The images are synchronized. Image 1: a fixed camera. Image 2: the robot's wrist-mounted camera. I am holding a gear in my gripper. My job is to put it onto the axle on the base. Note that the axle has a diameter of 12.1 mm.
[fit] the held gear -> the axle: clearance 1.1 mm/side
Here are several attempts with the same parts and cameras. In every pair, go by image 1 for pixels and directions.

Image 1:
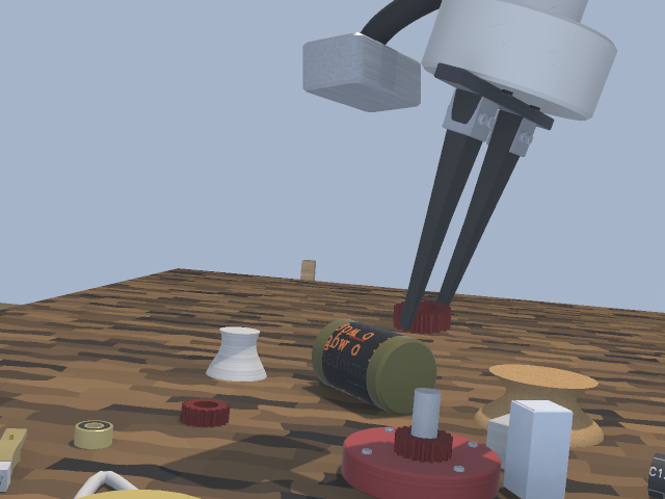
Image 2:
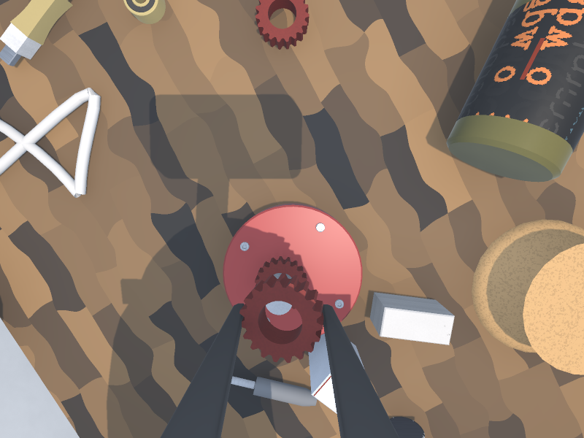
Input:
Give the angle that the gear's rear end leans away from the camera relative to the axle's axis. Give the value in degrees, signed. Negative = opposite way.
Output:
-8
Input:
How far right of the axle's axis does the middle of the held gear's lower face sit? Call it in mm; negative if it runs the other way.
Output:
-5.5
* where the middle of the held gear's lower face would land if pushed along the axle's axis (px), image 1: (416, 386)
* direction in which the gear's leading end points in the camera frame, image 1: [0.00, 0.98, 0.18]
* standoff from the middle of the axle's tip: 28.9 mm

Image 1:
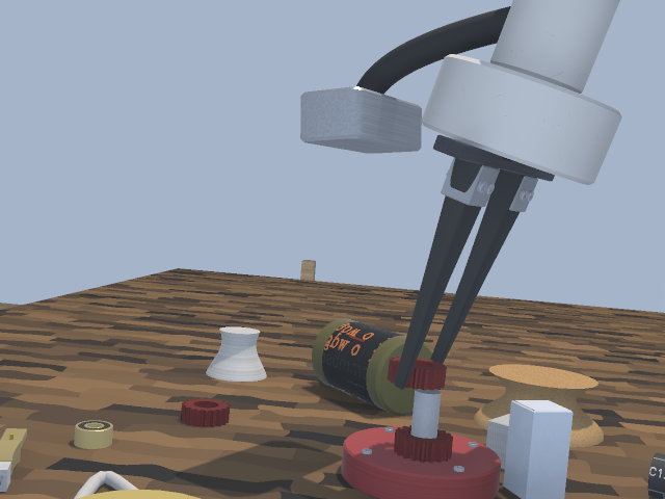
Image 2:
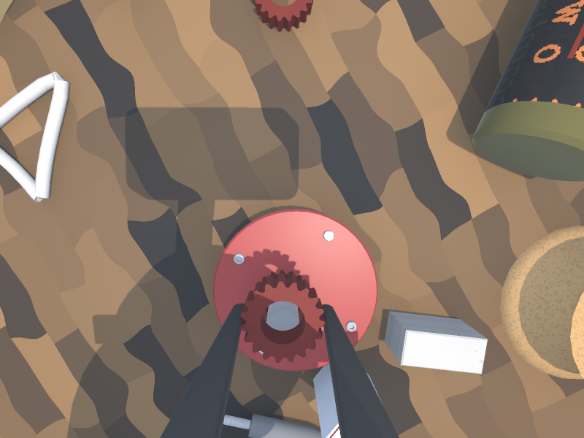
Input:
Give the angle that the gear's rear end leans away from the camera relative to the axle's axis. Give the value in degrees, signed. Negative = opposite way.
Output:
-1
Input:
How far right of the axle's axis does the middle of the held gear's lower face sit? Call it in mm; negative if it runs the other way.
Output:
-6.0
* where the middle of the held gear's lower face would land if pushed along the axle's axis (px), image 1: (415, 388)
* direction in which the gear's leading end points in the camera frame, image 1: [-0.12, 0.99, 0.07]
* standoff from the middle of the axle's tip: 2.6 mm

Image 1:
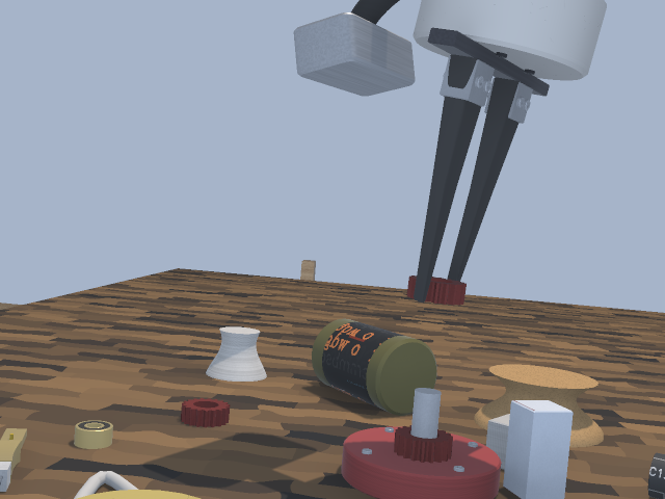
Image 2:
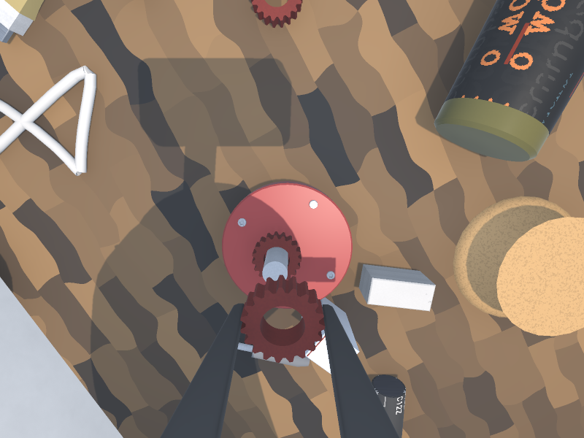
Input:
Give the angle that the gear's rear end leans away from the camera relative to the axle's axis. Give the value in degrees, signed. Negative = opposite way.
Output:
-1
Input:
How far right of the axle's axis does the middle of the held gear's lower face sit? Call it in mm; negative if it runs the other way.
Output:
-0.5
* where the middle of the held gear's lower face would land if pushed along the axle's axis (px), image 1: (427, 388)
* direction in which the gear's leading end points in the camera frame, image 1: [-0.12, 0.99, 0.08]
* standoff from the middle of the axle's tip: 42.1 mm
